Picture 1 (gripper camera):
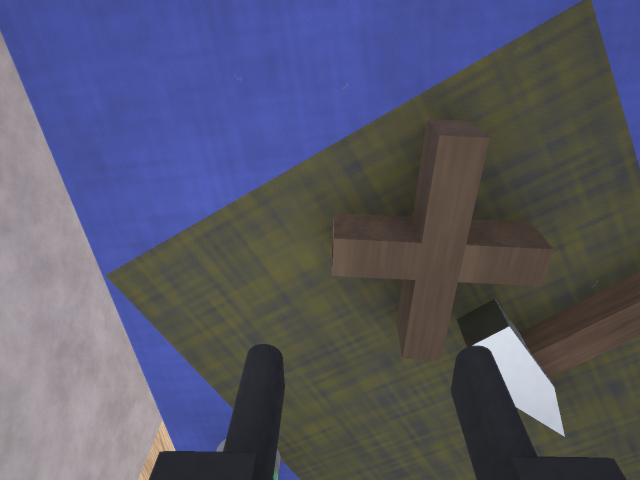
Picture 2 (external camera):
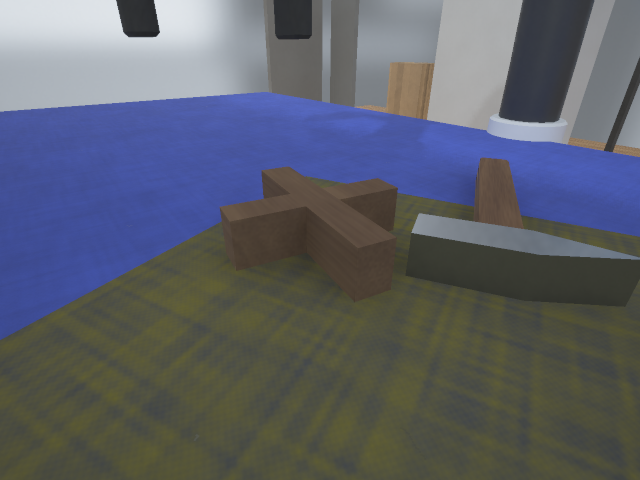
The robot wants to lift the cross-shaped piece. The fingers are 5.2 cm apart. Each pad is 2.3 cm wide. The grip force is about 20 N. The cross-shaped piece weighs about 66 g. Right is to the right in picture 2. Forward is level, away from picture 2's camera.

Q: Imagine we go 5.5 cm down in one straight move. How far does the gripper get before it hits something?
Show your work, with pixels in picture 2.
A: Path of the gripper's tip: [225, 38] to [239, 168]
Height above the table: 10.3 cm to 4.8 cm
Nothing is in the way.
Answer: All the way
